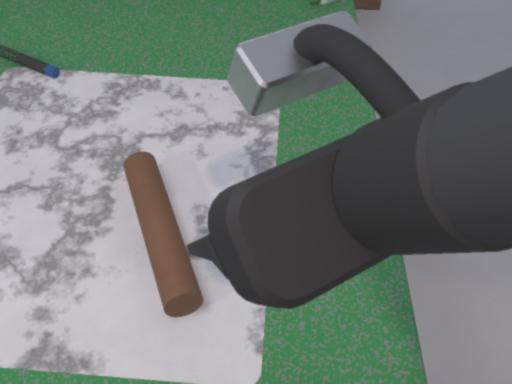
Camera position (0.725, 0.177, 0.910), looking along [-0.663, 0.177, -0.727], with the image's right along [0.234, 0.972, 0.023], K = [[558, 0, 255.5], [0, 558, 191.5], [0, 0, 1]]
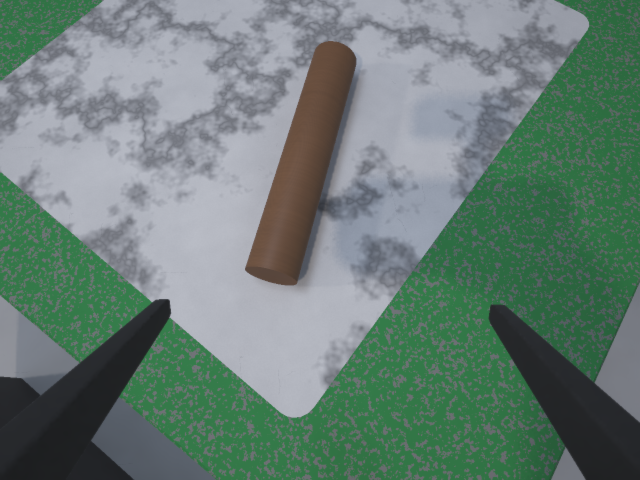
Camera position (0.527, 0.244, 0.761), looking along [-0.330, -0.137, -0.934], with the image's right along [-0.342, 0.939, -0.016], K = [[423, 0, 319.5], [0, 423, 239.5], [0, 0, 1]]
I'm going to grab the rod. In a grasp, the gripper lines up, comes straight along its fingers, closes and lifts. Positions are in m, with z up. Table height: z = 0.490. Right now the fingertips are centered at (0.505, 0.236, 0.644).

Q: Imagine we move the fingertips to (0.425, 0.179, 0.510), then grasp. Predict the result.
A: It's held firmly, and lifts cleanly.

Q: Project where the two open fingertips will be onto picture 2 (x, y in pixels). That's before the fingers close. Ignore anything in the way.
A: (219, 207) and (354, 209)
